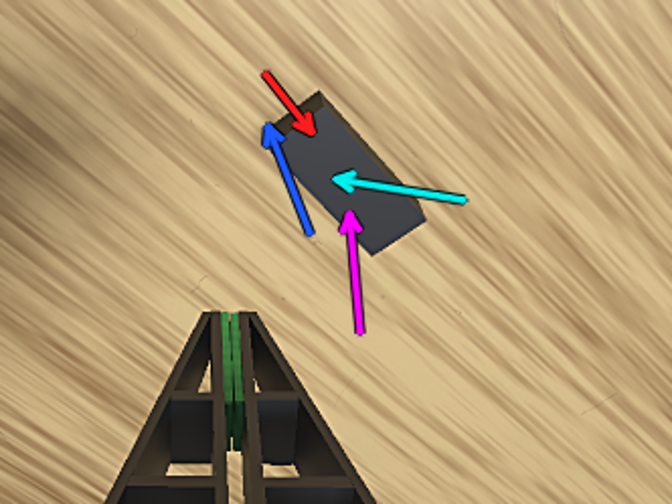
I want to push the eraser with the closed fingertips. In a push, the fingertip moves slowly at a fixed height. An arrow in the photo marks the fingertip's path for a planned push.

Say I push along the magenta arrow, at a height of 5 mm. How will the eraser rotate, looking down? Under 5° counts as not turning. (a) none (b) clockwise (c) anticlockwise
c
